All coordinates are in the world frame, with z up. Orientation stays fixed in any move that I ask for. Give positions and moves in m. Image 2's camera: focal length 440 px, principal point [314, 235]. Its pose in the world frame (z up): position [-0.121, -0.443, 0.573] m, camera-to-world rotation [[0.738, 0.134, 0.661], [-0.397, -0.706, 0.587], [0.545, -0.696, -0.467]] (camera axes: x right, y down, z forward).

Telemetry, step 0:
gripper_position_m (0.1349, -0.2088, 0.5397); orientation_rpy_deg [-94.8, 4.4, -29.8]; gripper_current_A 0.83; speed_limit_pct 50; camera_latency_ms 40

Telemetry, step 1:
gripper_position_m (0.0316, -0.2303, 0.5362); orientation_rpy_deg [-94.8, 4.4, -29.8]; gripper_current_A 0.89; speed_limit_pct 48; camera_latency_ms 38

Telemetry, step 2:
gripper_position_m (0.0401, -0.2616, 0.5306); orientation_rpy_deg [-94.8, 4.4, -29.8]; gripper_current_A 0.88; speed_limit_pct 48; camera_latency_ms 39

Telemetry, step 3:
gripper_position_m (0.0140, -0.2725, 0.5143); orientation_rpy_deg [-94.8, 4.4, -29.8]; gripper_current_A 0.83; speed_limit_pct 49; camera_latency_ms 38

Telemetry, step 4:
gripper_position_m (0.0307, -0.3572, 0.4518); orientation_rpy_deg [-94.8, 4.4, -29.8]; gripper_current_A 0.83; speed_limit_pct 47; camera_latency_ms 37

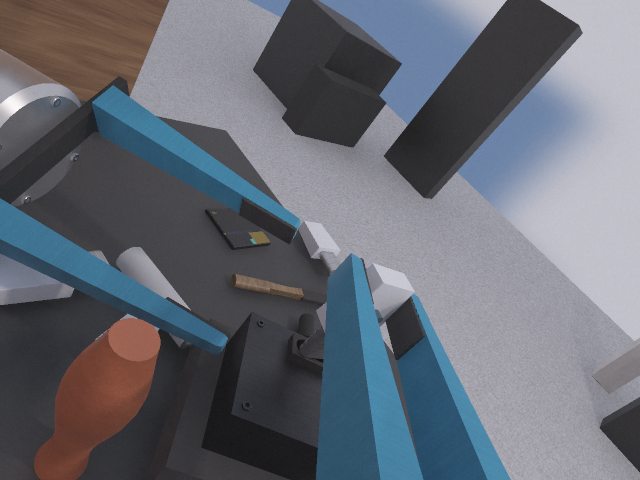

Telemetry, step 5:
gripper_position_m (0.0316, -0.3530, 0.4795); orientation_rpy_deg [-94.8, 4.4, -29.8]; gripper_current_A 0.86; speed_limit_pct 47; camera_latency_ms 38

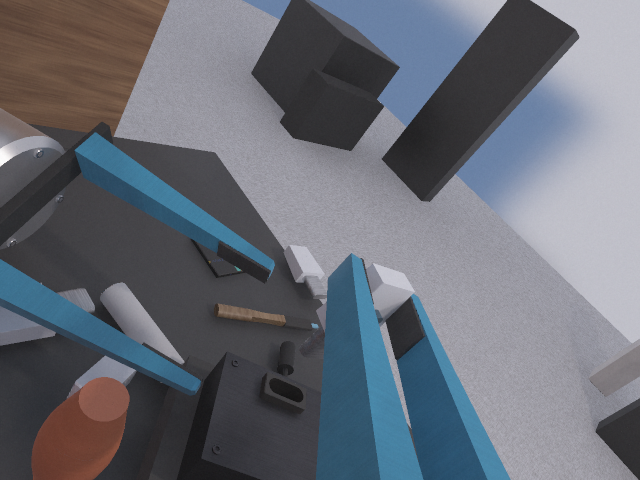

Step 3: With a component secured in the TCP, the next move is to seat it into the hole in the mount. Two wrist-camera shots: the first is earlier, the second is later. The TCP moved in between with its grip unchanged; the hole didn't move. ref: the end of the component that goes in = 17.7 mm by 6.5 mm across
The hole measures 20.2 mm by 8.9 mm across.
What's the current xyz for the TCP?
(0.0316, -0.3530, 0.4795)

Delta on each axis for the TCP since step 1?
(0.0000, -0.1227, -0.0567)
